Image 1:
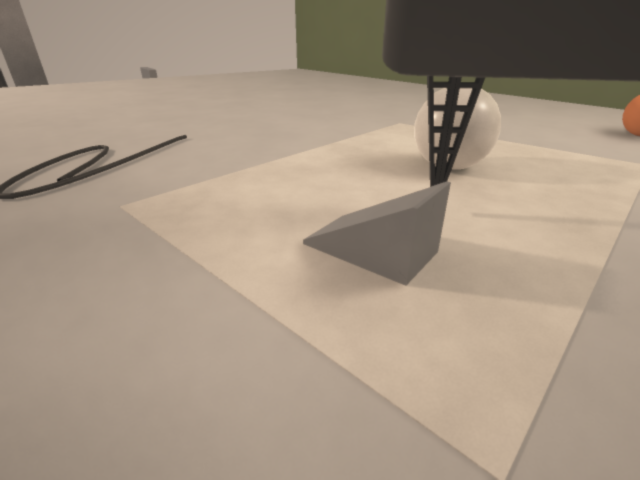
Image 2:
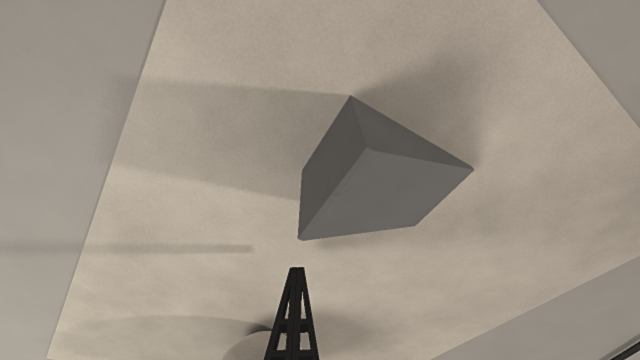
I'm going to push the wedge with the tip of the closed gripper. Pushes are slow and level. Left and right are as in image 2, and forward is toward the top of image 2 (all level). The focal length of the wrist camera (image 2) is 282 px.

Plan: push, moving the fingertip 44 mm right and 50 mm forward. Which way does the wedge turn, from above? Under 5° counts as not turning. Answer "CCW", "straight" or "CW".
CCW

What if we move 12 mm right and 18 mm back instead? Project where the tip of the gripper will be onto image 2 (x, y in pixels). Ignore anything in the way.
(321, 291)

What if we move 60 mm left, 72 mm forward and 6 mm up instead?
(111, 154)
